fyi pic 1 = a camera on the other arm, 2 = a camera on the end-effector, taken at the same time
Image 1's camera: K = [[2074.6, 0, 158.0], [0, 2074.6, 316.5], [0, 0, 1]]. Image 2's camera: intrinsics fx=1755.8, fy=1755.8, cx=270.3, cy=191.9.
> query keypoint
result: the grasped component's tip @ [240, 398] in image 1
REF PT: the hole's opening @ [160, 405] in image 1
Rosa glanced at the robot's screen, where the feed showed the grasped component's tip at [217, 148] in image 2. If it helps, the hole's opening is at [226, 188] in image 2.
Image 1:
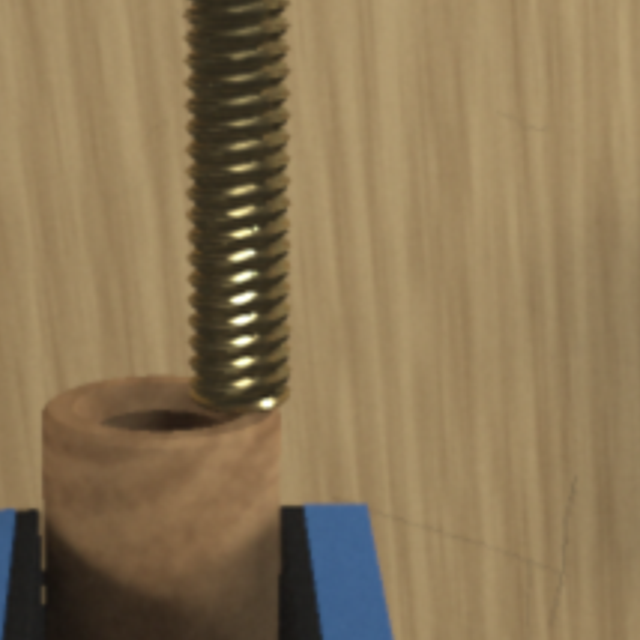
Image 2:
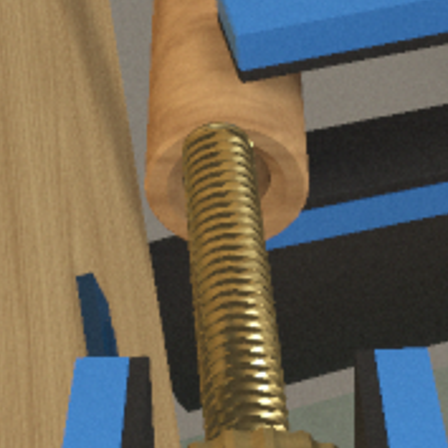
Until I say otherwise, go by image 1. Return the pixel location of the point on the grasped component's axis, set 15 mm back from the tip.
[237, 144]
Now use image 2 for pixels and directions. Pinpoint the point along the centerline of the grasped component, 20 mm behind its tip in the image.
[234, 316]
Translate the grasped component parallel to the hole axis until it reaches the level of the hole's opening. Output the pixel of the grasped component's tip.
[217, 146]
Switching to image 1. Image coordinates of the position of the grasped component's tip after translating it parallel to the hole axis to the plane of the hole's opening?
[240, 403]
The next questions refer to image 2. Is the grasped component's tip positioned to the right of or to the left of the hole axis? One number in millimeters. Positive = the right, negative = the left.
-0.8
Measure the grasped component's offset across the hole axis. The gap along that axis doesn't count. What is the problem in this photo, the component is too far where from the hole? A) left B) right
A
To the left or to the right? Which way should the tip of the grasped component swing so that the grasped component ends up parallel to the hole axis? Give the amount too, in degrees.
4 deg right
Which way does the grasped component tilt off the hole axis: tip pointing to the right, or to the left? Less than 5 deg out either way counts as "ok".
ok
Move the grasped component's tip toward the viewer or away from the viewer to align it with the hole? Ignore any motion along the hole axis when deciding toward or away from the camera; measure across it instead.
Away
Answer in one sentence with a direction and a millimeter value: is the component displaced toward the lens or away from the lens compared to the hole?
It is displaced 4.5 mm toward the lens.
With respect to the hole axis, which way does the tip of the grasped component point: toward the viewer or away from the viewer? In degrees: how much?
1 deg toward
